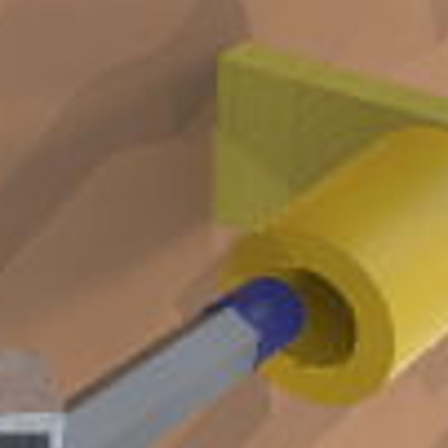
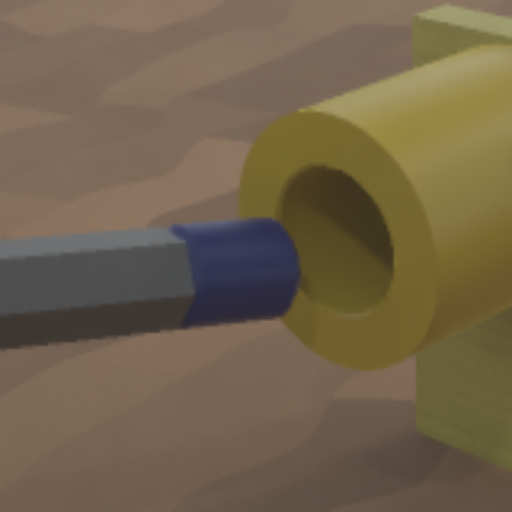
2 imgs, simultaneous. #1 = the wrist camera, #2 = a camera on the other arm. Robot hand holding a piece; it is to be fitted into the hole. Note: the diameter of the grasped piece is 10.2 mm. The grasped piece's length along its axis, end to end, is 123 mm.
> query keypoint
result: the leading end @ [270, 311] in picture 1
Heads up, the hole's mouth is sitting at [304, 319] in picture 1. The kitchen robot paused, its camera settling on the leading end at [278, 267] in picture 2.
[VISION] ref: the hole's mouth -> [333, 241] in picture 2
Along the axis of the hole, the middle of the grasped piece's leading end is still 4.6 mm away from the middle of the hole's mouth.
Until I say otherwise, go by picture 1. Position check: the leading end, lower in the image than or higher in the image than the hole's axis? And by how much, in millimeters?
higher, 3.7 mm
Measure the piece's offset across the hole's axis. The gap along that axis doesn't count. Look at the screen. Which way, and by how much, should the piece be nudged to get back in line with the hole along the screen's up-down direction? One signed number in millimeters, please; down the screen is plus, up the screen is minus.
+3.7 mm
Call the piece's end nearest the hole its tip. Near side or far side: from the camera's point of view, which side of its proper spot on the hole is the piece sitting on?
Near side
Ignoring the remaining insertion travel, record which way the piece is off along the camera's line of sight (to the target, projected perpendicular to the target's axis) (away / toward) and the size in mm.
Toward, 1.3 mm
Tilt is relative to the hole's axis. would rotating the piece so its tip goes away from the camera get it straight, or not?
no
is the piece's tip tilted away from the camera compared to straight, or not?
yes
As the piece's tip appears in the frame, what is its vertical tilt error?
Tip tilted down
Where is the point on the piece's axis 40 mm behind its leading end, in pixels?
[105, 424]
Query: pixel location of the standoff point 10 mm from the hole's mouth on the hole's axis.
[256, 357]
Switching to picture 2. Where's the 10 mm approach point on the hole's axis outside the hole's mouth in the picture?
[262, 272]
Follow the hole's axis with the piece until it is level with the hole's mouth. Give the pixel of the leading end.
[310, 253]
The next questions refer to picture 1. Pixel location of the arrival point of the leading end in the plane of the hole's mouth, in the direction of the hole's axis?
[292, 294]
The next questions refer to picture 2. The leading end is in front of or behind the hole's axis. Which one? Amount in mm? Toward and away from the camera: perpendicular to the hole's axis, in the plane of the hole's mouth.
behind, 3.9 mm
